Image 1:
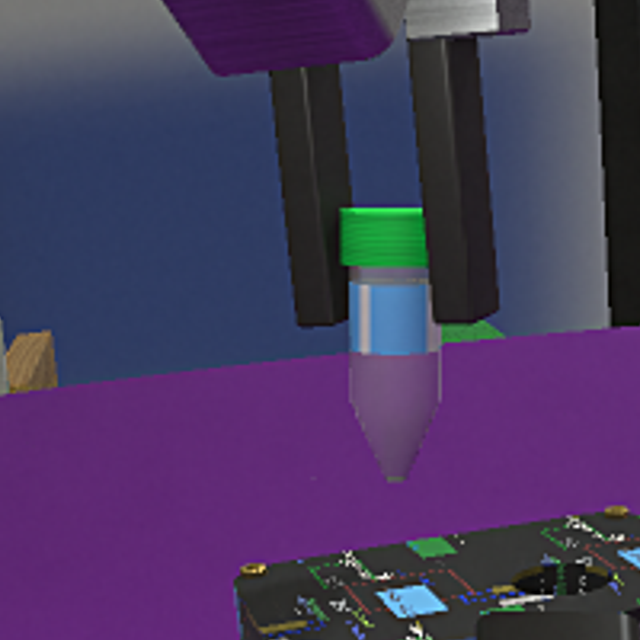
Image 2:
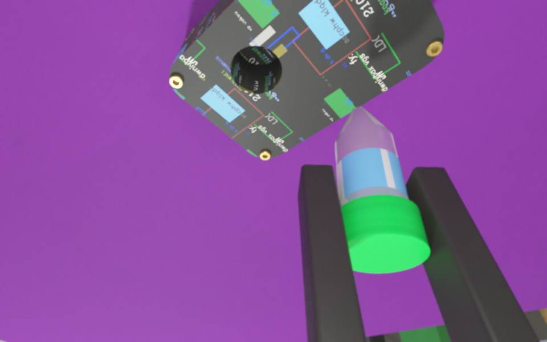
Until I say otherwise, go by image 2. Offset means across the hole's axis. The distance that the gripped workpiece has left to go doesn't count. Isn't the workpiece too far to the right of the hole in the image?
Yes
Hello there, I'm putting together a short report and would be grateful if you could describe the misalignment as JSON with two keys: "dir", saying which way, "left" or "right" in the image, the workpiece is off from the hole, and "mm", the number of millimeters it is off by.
{"dir": "right", "mm": 37.6}
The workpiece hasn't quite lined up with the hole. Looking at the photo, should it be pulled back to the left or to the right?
It should be pulled back to the left.
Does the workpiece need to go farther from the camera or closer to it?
Closer to the camera, by 12.3 mm.
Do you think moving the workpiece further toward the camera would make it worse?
No
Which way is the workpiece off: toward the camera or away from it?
Away from the camera, 12.3 mm.
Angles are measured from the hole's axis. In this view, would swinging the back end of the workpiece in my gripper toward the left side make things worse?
Yes
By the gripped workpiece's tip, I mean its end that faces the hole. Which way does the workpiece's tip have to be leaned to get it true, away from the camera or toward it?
Away
